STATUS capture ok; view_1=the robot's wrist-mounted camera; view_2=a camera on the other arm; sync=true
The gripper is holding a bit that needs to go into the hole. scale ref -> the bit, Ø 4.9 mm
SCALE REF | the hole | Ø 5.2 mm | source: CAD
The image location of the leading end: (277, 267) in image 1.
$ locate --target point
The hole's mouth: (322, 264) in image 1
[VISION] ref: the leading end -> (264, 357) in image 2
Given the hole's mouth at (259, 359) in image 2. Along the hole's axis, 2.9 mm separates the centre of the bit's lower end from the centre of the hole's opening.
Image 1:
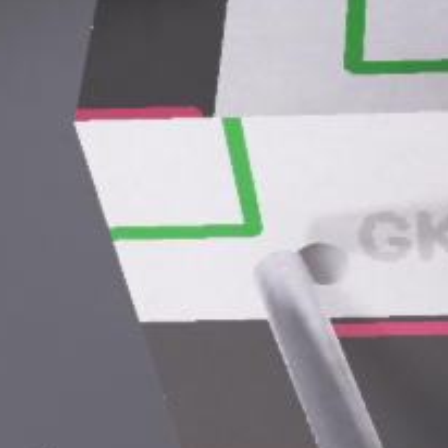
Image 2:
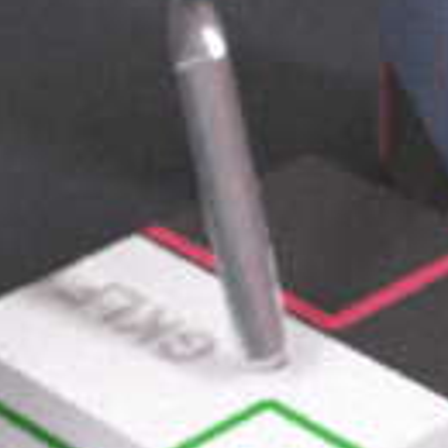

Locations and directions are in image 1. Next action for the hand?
Tilt the bit's rear end 20.4° left, pivoting on its leading end. Shift the bit 3.9 mm right and 2.0 mm away from the camera. Then push it straight in.
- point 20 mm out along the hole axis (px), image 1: (311, 439)
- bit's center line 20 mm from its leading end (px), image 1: (348, 443)
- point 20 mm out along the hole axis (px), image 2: (257, 160)
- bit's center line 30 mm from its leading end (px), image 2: (193, 23)
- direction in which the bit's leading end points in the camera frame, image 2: [0.21, 0.97, 0.13]
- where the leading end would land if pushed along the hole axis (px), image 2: (265, 386)
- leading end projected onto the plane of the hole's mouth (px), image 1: (279, 242)
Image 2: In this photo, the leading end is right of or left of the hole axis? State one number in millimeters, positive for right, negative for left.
+0.5
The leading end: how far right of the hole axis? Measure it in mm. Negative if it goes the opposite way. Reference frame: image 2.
+0.5
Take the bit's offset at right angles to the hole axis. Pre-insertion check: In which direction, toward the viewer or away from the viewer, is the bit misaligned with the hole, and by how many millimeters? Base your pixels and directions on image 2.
Toward the viewer, 4.4 mm
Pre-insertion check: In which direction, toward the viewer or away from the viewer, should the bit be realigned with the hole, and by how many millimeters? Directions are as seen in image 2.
Away from the viewer, 4.4 mm
